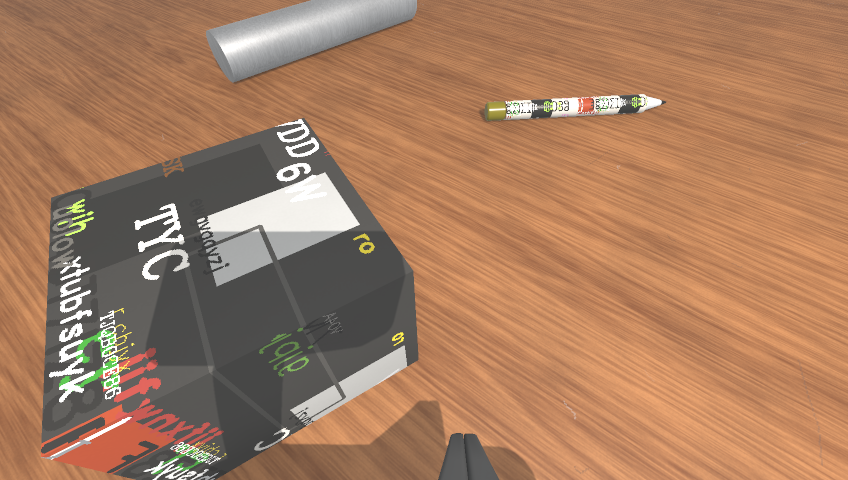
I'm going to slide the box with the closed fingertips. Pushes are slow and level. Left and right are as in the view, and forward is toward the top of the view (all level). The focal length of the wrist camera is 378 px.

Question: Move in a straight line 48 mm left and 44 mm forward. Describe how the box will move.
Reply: It slides, and turns counterclockwise by about 5° (seen from above).

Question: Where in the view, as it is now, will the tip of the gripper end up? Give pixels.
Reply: [329, 311]
